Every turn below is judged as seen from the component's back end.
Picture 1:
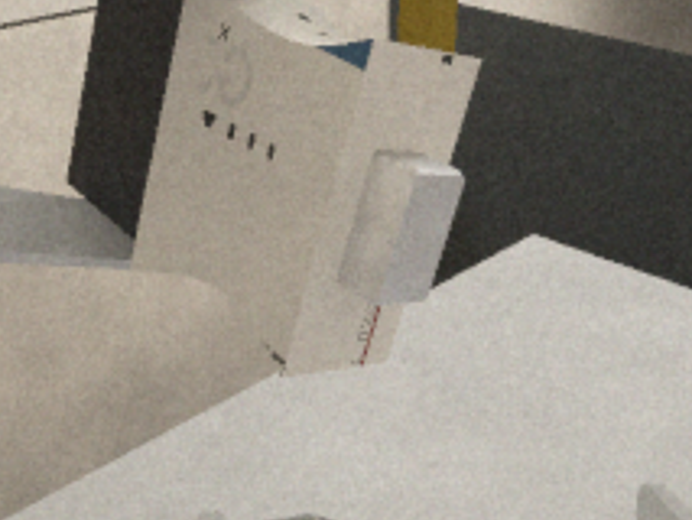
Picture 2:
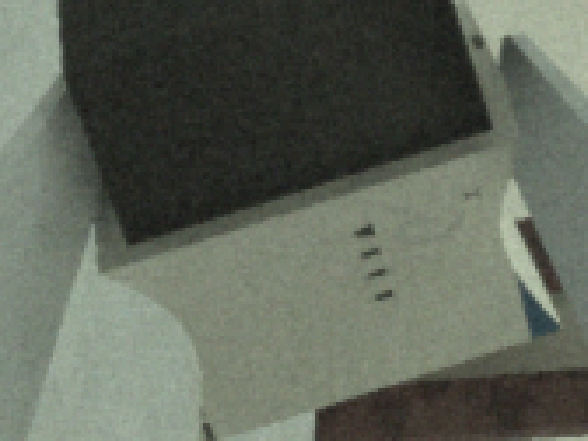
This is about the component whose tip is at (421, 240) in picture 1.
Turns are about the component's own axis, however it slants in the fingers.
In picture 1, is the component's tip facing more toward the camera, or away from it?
Toward

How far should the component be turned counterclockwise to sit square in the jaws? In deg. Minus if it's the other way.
-9
